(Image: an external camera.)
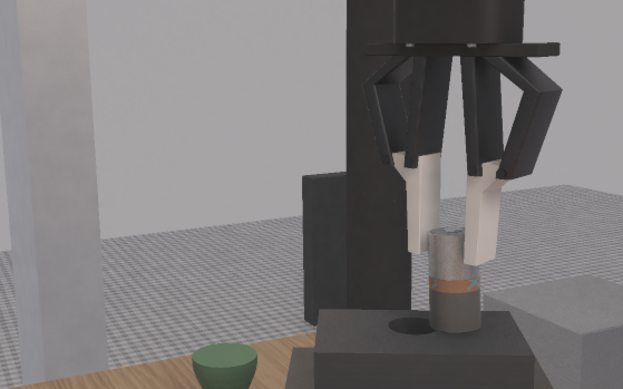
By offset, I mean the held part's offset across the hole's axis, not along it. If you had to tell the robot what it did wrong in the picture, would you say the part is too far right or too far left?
I'd say it's too far right.
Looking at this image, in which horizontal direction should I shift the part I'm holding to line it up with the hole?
To the left.
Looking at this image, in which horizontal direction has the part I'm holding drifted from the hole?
To the right.
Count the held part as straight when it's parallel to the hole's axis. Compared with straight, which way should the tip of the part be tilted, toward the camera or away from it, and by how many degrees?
Away from the camera, 3°
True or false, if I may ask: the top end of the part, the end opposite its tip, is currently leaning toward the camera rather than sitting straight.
False
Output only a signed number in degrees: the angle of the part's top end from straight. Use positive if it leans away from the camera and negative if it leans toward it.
3
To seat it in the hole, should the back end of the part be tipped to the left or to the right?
right
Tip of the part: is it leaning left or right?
Right.
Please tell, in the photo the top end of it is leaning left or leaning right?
left
